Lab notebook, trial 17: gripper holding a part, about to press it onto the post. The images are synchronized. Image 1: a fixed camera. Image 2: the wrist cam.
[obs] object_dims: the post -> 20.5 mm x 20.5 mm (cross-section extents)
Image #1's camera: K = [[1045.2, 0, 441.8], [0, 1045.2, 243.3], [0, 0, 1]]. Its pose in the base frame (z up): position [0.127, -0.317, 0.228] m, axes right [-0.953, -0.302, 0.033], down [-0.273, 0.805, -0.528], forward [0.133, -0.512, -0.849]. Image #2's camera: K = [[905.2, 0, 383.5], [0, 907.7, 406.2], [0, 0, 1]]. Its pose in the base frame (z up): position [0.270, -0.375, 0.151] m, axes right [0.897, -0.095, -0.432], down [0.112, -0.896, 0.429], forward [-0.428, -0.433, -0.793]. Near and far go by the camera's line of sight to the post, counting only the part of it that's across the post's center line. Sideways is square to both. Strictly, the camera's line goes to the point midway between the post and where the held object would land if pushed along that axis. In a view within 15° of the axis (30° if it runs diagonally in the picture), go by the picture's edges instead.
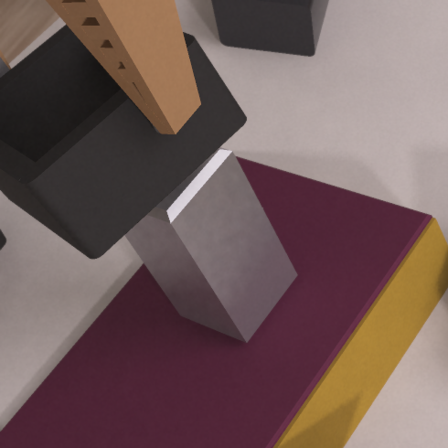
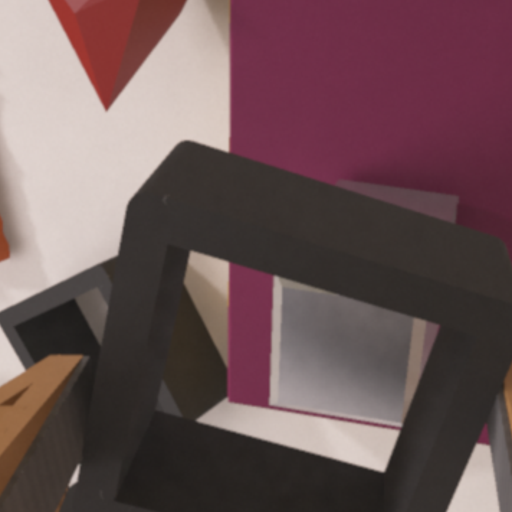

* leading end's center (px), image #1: (124, 159)
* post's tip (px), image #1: (162, 169)
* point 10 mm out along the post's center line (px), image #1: (141, 134)
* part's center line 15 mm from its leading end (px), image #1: (78, 101)
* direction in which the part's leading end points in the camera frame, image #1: [0.35, 0.65, 0.68]
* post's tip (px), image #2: (343, 357)
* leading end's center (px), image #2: (302, 339)
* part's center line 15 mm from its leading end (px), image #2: (290, 402)
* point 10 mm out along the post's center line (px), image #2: (327, 393)
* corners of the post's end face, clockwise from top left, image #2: (282, 286), (415, 307), (401, 423), (277, 402)
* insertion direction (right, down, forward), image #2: [0.16, -0.50, 0.85]
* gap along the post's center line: 11 mm
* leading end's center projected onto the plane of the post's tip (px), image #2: (323, 301)
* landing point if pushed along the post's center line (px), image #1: (150, 199)

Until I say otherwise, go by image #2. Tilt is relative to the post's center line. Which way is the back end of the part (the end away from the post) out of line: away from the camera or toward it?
Toward it

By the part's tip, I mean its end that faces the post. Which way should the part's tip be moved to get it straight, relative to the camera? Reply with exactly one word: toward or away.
toward

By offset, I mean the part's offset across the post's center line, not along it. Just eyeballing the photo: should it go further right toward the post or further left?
It should go further right.

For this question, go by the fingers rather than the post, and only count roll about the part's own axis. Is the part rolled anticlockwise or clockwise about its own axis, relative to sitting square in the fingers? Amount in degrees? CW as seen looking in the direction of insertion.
clockwise, 17 deg

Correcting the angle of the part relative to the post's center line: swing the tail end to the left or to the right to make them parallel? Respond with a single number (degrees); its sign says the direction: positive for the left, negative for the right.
8

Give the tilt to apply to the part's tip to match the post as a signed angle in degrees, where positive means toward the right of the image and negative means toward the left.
+8°

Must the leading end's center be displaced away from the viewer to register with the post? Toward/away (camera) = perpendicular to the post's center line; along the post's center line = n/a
yes

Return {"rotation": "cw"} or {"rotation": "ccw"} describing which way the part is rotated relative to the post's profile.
{"rotation": "cw"}

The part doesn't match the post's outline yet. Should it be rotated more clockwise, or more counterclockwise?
It should be rotated more counterclockwise.
